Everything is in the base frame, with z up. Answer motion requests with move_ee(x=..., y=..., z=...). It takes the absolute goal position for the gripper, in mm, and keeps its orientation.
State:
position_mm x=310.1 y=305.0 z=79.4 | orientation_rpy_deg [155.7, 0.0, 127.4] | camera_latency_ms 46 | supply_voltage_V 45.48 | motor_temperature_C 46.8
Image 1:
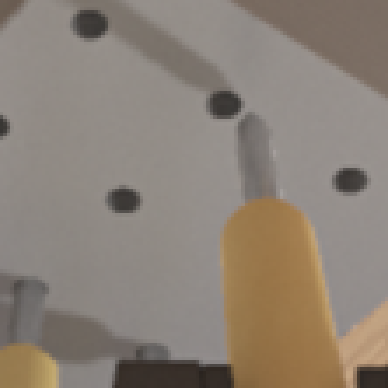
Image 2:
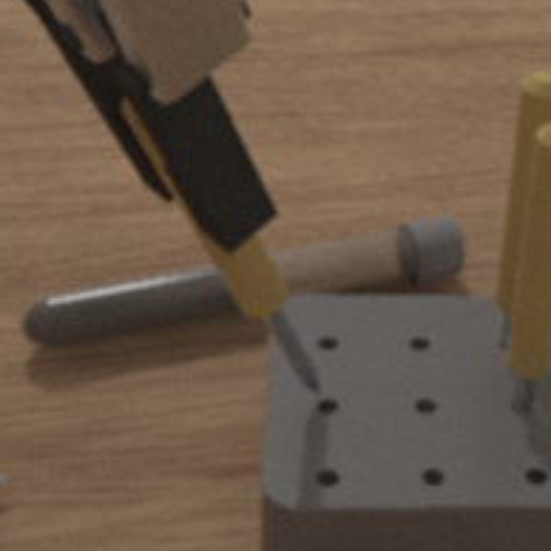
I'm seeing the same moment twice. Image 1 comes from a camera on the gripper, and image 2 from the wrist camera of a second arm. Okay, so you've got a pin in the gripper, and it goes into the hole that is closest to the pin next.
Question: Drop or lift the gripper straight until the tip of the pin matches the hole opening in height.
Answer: move_ee(x=310.1, y=305.0, z=78.2)
